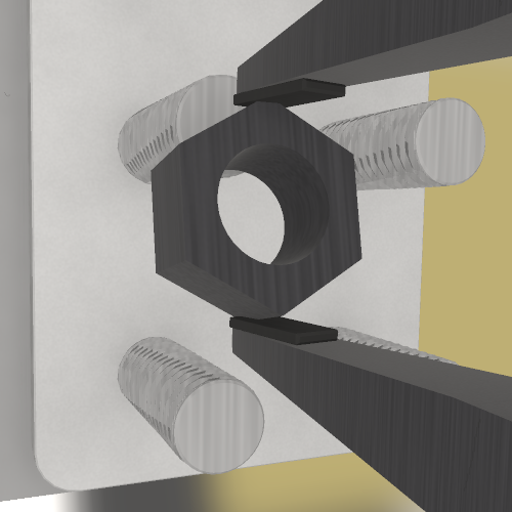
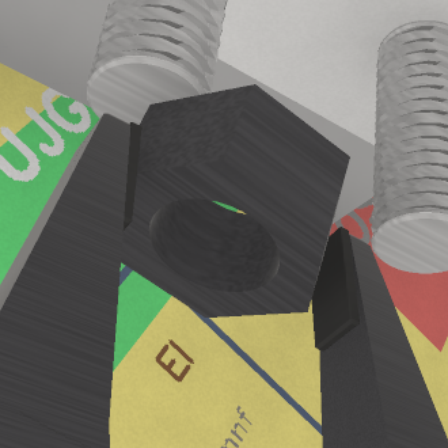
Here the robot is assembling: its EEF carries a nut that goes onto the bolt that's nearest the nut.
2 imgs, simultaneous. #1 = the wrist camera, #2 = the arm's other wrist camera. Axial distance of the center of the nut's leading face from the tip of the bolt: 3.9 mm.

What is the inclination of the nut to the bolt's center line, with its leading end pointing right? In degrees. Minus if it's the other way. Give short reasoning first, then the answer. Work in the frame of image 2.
Leading end at x=243, y=170
10 mm back along its center line: x=226, y=214
If it were straight, that would be at x=236, y=221
The difference has a component of 11.7 px left
At about 6.44 px/mm, that's 11.7 / 6.44 = 1.8 mm
Its tail end leans asin(1.8 / 10) = 10° that way, so its leading end points right
Answer: 10
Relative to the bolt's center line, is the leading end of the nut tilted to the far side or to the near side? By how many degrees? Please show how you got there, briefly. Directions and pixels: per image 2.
Leading end at x=243, y=170
10 mm back along its center line: x=226, y=214
If it were straight, that would be at x=236, y=221
The difference has a component of 3.7 px to the near side
At about 3.68 px/mm, that's 3.7 / 3.68 = 1.0 mm
Its tail end leans asin(1.0 / 10) = 6° that way, so its leading end points to the far side
Answer: far side, 6°
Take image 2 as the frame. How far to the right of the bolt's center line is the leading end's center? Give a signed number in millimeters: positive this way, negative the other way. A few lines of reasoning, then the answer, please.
Leading end at x=243, y=170, bolt at x=146, y=104
Gap along the axis ≈ 3.9 mm
Pushed straight on, it lands at x=245, y=151
Its miss has a component of 105.5 px right
Scale that way ≈ 6.25 px/mm
Offset = 105.5 / 6.25 = 16.9 mm
Answer: 16.9
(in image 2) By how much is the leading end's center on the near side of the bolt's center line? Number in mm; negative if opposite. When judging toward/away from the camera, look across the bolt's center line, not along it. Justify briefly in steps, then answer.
Image 2: leading end at x=243, y=170, bolt at x=146, y=104
Image 1: leading end at x=235, y=223, bolt at x=225, y=125
Let g be the gap along the axis, d the offset away from image 2's camera, and s the offset to the right in image 2
s ≈ 16.9 mm
In image 2 it looks 6.8 mm out along the axis: 0.76 g + 0.65 d - 0.05 s = 6.8
In image 1 it looks -3.3 mm out along the axis: 0.38 g - 0.92 d + 0.11 s = -3.3
Solving: g = 3.9 mm, d = 7.2 mm
Answer: -7.2
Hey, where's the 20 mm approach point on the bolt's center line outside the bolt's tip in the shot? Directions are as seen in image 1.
x=270, y=112
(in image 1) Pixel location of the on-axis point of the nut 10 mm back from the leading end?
x=257, y=212
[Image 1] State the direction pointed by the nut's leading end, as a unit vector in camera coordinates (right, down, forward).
[-0.40, 0.12, 0.91]
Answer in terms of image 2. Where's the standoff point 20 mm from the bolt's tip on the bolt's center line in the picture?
x=124, y=208
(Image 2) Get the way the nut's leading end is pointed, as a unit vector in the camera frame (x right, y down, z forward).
[0.27, -0.73, 0.63]
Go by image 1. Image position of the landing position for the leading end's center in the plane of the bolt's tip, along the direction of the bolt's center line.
x=228, y=222
